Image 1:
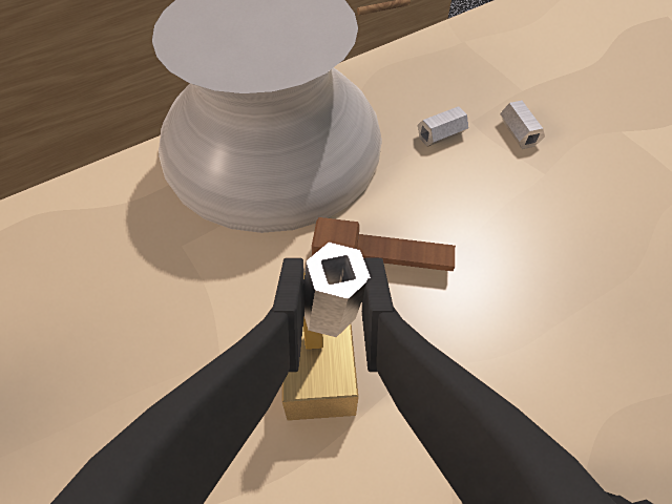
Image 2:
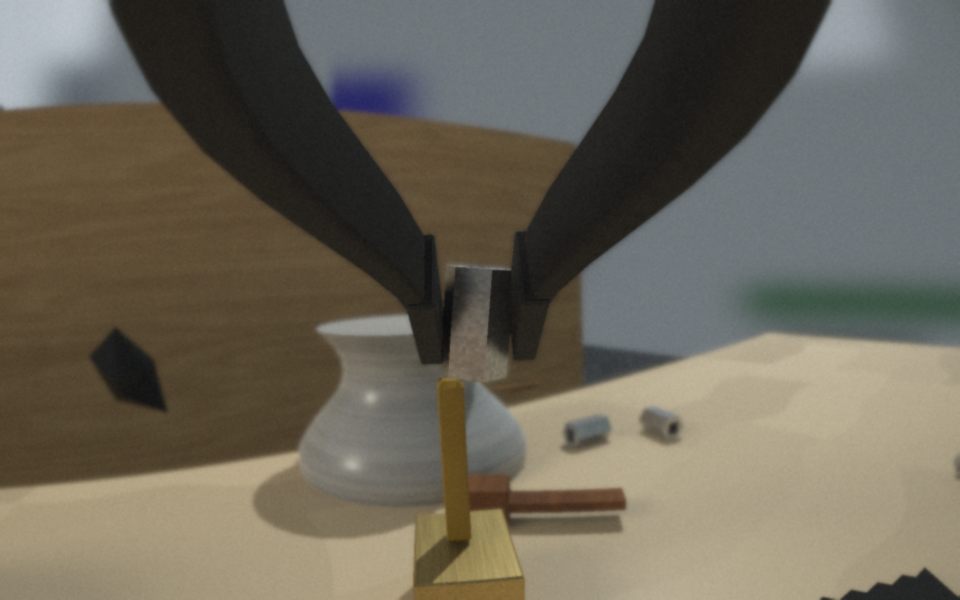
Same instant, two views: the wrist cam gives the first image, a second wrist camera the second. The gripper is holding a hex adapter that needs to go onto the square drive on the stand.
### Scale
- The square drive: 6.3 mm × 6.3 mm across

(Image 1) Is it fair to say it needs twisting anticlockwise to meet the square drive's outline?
No
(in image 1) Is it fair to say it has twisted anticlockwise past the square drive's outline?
Yes
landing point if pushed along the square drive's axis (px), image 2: (473, 390)
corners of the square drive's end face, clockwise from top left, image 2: (439, 377), (459, 376), (461, 381), (439, 382)
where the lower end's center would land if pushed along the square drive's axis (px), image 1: (328, 318)
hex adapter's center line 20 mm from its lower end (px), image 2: (479, 281)
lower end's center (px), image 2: (472, 373)
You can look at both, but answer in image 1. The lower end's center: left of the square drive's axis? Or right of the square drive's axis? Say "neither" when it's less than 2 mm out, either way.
right
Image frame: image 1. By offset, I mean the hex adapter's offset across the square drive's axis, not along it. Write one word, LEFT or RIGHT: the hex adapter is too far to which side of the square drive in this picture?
RIGHT
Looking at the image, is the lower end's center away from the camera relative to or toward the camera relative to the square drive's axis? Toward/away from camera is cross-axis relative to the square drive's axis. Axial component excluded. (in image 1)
toward
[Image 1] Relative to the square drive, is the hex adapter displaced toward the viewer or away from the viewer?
Toward the viewer
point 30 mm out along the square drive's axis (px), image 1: (304, 213)
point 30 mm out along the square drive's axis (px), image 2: (444, 254)
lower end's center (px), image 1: (328, 312)
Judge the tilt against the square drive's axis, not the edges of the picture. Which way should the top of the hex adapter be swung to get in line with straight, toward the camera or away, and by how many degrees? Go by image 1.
Away from the camera, 2.5°
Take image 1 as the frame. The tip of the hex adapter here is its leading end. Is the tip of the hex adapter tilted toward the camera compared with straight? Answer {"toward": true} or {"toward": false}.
{"toward": false}
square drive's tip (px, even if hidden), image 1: (309, 279)
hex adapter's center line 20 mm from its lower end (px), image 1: (336, 276)
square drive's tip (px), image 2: (449, 379)
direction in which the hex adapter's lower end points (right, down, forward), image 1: [-0.11, 0.52, 0.85]
